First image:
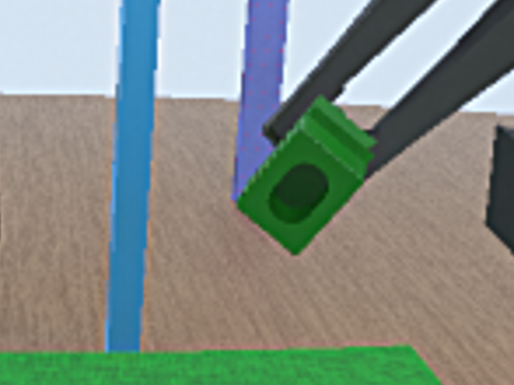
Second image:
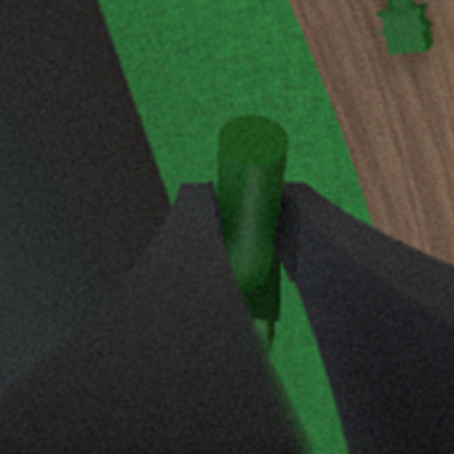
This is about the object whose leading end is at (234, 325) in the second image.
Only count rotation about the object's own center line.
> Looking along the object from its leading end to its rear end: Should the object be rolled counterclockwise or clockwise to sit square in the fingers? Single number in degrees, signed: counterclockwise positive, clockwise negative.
-9
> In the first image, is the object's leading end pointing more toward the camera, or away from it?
toward
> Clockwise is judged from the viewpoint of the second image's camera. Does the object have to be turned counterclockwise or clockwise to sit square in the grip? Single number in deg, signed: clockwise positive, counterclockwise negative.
-9
